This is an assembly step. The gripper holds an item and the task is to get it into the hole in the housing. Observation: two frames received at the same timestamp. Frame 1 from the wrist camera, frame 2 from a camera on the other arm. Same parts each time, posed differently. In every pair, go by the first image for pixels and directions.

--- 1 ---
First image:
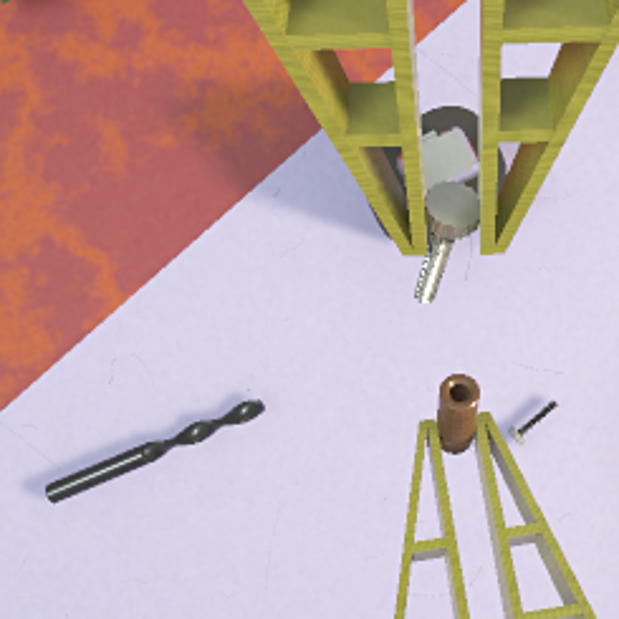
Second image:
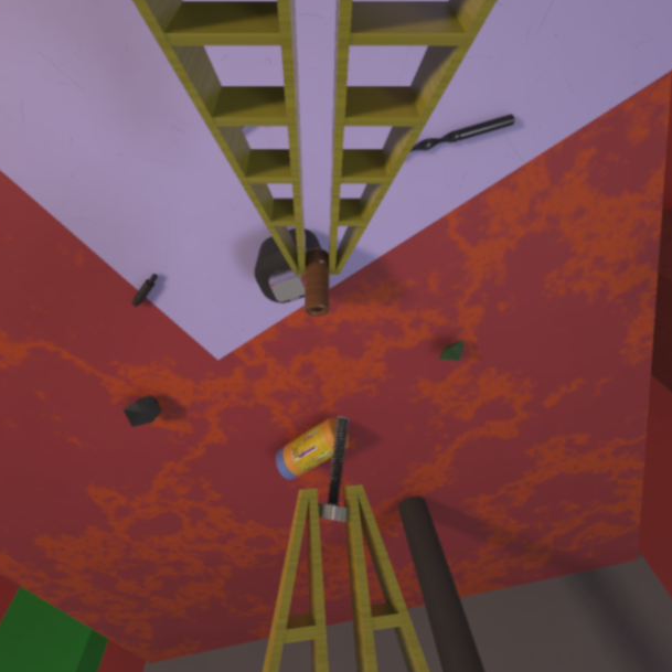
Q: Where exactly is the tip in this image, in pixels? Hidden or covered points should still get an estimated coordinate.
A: [424, 295]

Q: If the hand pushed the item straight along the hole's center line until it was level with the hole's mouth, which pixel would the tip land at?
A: [420, 385]

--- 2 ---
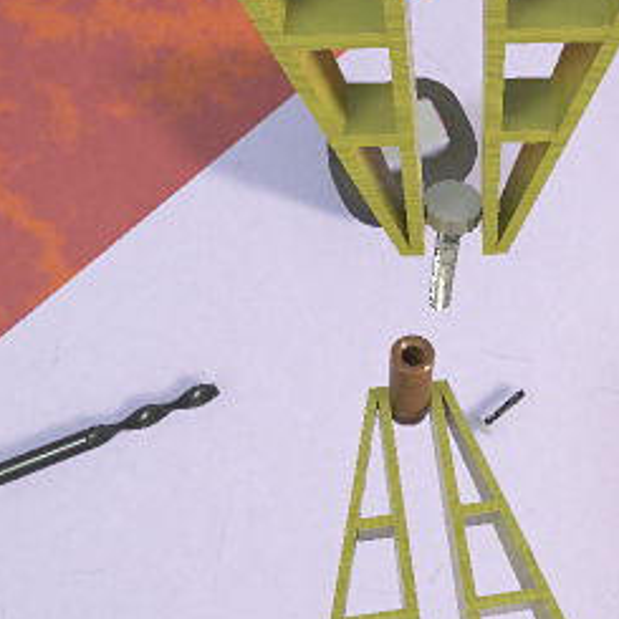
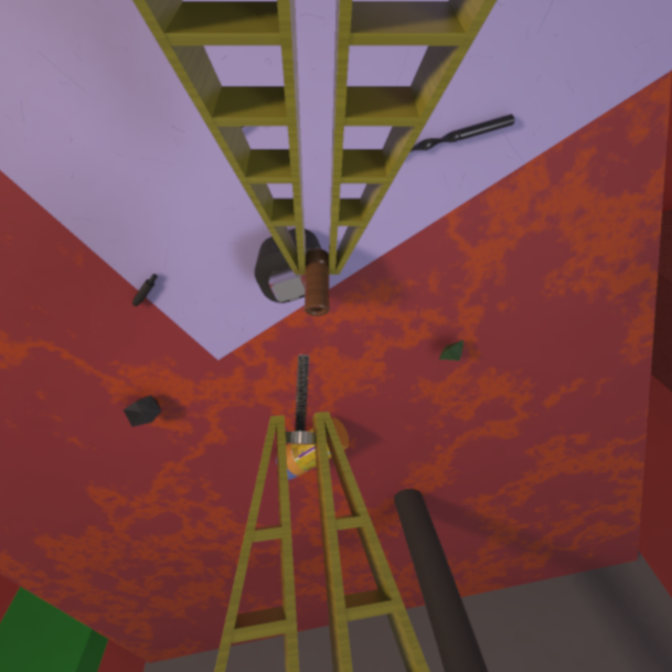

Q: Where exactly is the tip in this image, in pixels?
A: [439, 302]

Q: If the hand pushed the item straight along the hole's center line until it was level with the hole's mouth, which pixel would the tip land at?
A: [433, 347]
